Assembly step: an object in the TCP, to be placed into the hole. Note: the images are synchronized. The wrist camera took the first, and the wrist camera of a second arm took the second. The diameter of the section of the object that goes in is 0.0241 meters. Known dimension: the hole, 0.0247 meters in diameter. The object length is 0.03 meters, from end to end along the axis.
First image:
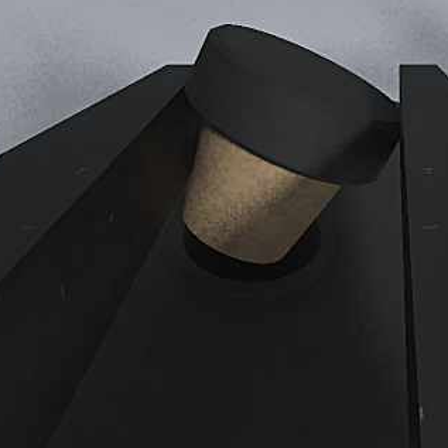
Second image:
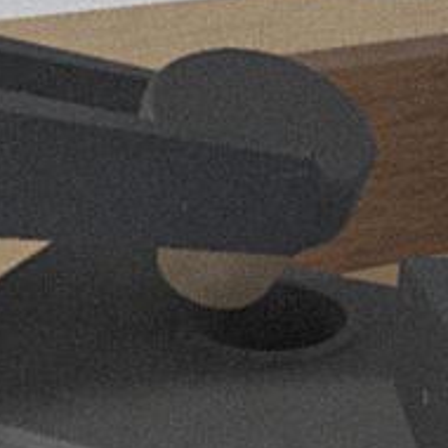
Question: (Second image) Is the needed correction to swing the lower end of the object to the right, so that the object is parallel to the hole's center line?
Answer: Yes

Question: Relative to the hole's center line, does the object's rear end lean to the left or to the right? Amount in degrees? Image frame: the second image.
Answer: Right, 14 degrees

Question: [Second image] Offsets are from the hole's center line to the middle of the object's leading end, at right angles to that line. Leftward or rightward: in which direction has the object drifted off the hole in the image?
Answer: Leftward

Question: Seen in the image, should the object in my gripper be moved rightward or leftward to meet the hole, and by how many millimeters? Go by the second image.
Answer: Rightward, 8.6 mm

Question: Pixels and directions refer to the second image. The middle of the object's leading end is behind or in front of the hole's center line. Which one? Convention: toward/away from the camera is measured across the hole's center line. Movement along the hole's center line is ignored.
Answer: Behind

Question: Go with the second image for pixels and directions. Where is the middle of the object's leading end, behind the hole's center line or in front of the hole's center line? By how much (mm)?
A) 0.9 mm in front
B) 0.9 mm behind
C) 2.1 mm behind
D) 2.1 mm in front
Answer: C

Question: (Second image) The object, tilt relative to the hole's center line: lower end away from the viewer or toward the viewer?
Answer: Away

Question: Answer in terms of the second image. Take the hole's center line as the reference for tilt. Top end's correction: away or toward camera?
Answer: away
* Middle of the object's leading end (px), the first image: [235, 230]
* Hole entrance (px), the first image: [253, 233]
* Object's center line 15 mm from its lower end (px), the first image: [273, 151]
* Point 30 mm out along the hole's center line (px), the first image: [260, 87]
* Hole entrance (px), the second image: [268, 315]
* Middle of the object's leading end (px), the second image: [214, 265]
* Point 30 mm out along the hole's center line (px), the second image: [272, 131]
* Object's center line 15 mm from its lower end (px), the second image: [237, 194]
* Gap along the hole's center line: 7.6 mm
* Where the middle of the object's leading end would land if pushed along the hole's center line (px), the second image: [214, 309]
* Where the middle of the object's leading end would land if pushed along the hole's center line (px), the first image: [234, 265]

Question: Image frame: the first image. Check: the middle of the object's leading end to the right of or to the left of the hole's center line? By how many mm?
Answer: Left, 3.1 mm

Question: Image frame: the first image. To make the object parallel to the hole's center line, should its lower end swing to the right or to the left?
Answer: Right

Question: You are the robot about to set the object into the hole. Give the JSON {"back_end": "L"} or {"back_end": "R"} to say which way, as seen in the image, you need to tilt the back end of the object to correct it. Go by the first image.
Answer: {"back_end": "L"}
